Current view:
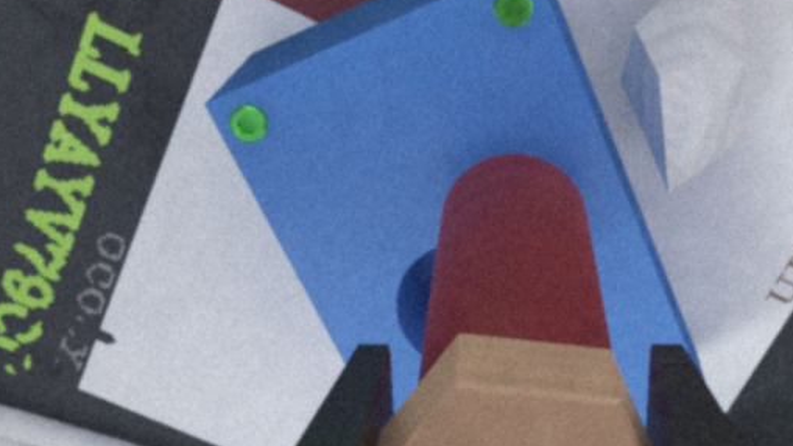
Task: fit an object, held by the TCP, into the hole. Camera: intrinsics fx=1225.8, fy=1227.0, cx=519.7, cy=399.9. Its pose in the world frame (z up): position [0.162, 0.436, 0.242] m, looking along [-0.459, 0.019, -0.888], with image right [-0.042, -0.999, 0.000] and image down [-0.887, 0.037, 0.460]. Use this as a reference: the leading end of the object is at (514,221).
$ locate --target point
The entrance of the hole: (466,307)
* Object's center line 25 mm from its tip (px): (515,276)
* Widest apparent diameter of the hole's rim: 140 px
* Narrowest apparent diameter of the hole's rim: 128 px
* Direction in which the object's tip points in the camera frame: [-0.01, -0.46, 0.89]
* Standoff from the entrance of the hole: 4 mm
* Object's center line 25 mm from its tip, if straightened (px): (513,276)
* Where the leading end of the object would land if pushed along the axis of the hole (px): (514,214)

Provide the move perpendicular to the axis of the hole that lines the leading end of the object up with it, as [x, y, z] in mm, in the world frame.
[-17.0, 9.3, 0.0]

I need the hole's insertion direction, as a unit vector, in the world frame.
[0.00, 0.00, -1.00]

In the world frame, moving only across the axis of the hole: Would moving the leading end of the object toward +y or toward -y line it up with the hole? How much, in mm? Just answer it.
9 mm +y

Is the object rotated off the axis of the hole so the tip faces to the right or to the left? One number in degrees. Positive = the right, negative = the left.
-0.7

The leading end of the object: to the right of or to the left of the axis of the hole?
Right

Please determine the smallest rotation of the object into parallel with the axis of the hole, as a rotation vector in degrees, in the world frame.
[-1, 0, 0]

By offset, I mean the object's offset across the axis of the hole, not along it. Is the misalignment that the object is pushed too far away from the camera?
No

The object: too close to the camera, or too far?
Too close

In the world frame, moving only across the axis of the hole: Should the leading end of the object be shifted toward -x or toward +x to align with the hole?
-x
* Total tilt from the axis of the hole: 0.7°
